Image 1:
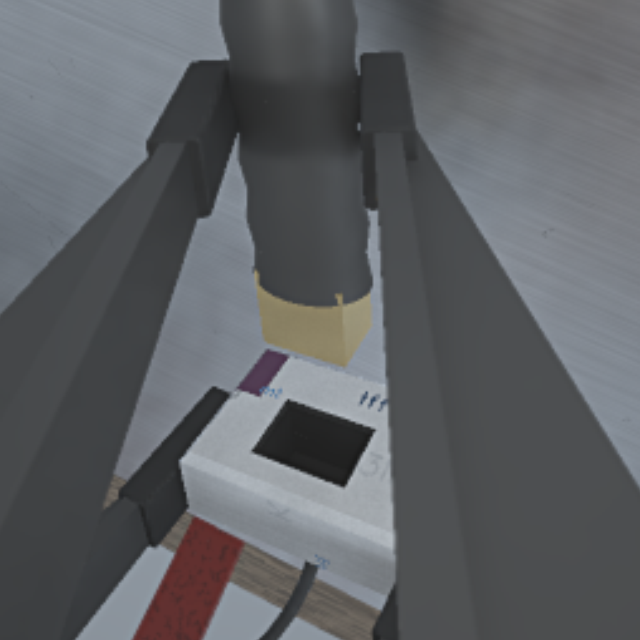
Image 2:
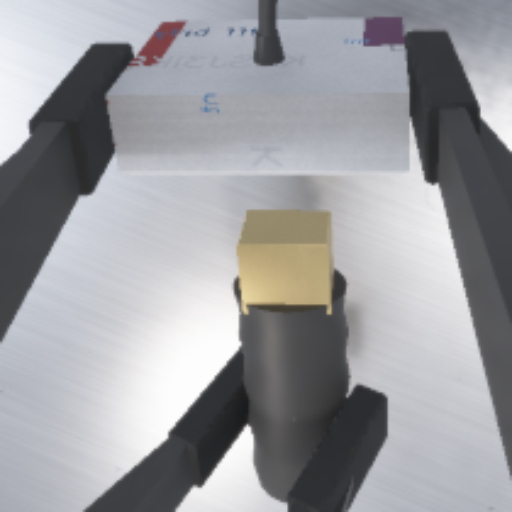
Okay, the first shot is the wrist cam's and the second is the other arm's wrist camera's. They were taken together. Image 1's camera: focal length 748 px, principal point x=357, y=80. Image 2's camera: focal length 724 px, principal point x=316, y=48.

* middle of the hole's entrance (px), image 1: x=314, y=440
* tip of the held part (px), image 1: x=318, y=336
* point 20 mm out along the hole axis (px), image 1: x=307, y=378
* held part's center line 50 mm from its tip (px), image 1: x=300, y=149
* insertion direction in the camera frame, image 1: [0.06, 0.92, 0.40]
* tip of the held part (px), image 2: x=285, y=226
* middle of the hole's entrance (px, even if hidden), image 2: x=275, y=138
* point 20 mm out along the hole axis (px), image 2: x=281, y=215
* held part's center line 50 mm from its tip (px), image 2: x=297, y=381
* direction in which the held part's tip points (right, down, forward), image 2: [-0.05, -0.92, -0.38]
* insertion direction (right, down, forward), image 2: [-0.05, -0.92, -0.38]
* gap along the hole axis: 28 mm
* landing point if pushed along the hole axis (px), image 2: x=277, y=125
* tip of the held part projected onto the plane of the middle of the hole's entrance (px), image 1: x=327, y=422
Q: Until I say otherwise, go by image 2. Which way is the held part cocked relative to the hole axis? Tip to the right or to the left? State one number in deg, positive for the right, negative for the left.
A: 0
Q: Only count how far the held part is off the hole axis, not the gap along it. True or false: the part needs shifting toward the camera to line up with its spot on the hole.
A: True
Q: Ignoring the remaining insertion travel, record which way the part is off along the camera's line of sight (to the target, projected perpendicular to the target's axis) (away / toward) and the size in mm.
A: Away, 6 mm
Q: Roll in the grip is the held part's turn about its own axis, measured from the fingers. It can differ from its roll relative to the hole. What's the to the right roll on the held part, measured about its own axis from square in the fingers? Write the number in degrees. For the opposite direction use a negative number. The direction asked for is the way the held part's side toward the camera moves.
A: 25
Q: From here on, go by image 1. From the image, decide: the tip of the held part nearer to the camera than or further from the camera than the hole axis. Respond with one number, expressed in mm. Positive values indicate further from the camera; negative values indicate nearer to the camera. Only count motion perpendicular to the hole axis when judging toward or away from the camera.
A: 5
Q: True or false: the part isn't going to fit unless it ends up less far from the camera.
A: True
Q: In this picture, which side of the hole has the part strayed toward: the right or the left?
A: It has strayed toward the right.
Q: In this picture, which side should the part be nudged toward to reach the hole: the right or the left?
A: It should be nudged toward the left.
